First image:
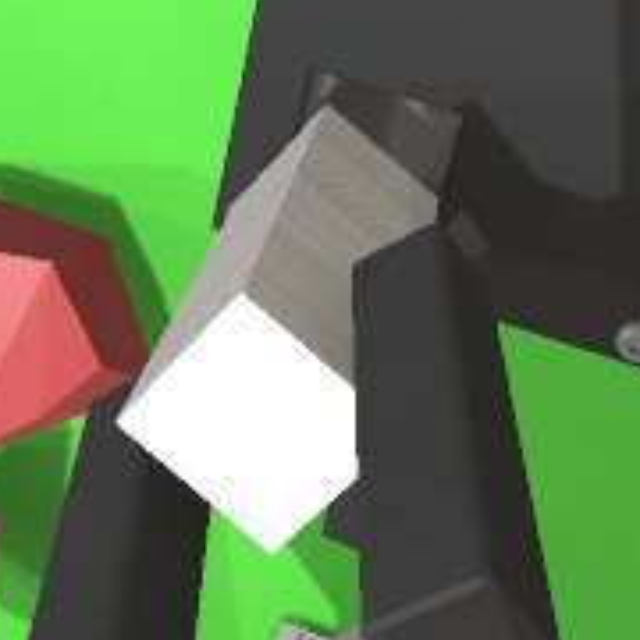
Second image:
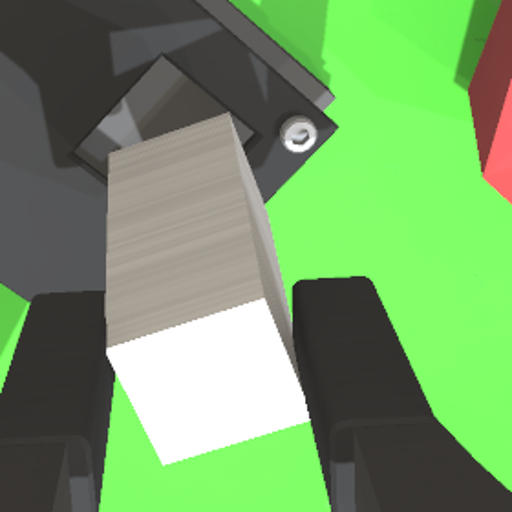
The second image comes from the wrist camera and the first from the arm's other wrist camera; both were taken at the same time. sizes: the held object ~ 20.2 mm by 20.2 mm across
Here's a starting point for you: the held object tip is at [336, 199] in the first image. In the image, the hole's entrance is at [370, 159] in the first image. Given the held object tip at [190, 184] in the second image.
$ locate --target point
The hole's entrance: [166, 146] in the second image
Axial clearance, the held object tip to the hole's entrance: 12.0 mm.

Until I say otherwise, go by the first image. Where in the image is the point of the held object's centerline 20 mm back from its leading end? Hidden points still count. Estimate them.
[310, 273]
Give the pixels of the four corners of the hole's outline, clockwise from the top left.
[312, 72], [463, 118], [425, 242], [284, 197]
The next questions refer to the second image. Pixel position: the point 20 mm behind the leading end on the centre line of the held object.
[197, 254]
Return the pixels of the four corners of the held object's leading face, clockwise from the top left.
[108, 153], [228, 112], [268, 214], [153, 251]
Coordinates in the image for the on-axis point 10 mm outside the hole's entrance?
[175, 170]
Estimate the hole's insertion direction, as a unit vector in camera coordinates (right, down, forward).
[-0.17, -0.38, 0.91]
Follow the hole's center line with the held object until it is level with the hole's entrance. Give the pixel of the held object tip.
[177, 154]
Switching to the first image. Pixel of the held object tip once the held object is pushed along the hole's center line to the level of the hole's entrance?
[353, 154]
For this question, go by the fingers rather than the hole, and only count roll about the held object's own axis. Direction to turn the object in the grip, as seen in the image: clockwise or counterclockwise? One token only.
clockwise
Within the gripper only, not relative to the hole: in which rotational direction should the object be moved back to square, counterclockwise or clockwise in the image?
Clockwise
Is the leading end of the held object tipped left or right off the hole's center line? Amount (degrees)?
1° left
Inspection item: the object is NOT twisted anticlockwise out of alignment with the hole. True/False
True
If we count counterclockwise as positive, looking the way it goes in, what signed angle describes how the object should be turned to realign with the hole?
26°
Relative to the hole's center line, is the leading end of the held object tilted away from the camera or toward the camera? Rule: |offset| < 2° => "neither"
Away
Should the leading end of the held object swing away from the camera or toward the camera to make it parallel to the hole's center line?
Toward
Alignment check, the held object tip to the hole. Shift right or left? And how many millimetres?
2.6 mm right
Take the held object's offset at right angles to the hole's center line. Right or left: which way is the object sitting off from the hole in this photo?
left
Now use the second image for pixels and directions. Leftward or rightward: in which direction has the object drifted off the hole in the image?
Rightward
